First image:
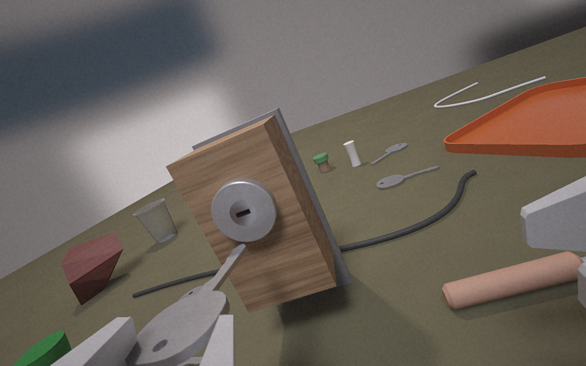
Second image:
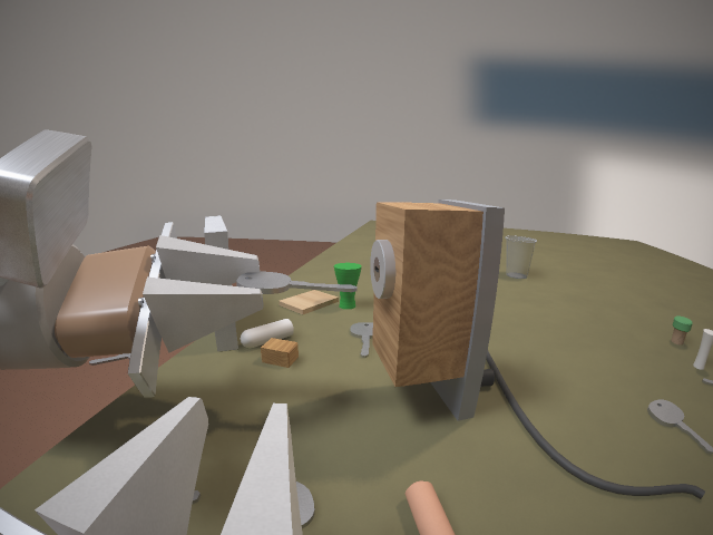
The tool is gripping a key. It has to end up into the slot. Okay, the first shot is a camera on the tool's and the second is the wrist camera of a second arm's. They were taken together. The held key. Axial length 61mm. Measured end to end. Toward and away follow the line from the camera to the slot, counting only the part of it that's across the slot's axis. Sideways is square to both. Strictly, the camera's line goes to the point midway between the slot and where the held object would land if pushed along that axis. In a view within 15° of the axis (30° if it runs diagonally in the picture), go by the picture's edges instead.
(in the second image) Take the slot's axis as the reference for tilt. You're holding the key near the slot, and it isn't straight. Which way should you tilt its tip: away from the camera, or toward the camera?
away

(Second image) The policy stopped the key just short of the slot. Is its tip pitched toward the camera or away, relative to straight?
Its tip is pitched toward the camera.

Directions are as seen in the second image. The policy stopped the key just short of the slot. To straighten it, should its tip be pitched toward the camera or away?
Its tip should be pitched away from the camera.

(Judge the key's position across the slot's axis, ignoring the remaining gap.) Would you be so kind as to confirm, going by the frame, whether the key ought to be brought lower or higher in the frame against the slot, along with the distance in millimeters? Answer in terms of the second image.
Higher, 9.3 mm

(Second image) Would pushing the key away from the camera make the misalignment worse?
Yes

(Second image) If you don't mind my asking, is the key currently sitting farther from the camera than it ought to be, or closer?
farther

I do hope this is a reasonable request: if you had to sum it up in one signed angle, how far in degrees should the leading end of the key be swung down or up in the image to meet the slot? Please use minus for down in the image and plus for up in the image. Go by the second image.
+6°
